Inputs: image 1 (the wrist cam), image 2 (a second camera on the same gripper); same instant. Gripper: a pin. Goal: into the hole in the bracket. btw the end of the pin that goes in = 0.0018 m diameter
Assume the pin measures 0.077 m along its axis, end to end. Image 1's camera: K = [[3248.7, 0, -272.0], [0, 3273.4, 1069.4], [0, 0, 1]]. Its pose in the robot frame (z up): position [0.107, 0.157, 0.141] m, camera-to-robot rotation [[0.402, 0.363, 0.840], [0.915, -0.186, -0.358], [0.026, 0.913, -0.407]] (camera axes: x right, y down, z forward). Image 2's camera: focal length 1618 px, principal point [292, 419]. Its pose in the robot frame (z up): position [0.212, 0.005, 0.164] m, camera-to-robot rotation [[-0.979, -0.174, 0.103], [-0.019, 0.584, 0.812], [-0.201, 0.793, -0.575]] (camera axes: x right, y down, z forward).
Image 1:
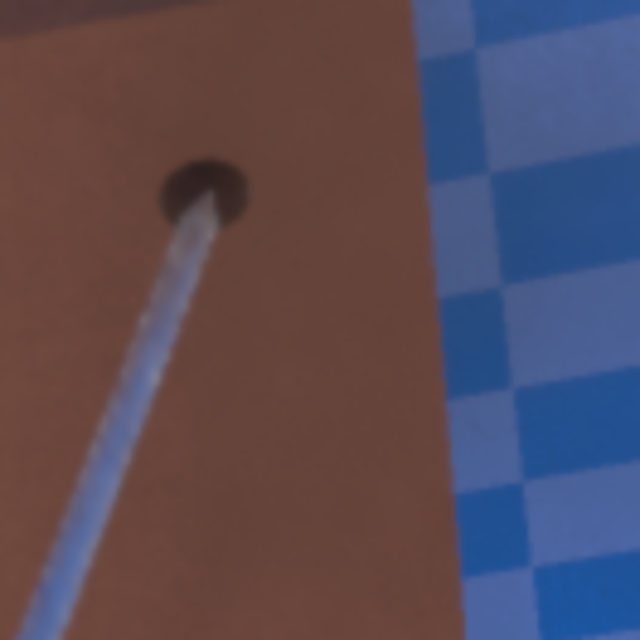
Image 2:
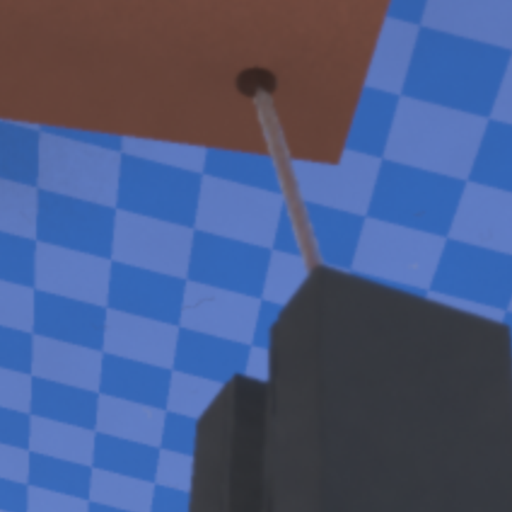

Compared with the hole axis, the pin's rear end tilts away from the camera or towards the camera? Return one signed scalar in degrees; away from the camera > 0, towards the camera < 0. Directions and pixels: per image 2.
-14

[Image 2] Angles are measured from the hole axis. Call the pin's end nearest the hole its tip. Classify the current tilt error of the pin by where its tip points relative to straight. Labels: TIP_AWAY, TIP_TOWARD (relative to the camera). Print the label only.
TIP_AWAY

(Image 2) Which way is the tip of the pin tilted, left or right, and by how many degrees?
Left, 10 degrees

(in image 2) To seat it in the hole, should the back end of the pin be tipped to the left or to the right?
left

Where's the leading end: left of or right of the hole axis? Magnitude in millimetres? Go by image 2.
0.3 mm right

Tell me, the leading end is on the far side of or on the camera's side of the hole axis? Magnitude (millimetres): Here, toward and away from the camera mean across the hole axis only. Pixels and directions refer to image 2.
0.4 mm to the far side
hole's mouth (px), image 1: [204, 196]
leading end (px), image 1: [209, 192]
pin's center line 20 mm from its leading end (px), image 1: [115, 438]
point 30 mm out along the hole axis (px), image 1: [245, 634]
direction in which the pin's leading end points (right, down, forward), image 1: [0.31, -0.74, 0.60]
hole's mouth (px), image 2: [256, 83]
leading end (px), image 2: [259, 86]
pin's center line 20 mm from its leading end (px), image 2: [290, 188]
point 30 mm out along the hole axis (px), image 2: [251, 299]
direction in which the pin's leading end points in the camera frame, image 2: [-0.17, -0.66, 0.73]
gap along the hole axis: 0.2 mm
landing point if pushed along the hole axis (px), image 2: [259, 85]
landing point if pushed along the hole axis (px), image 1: [209, 190]
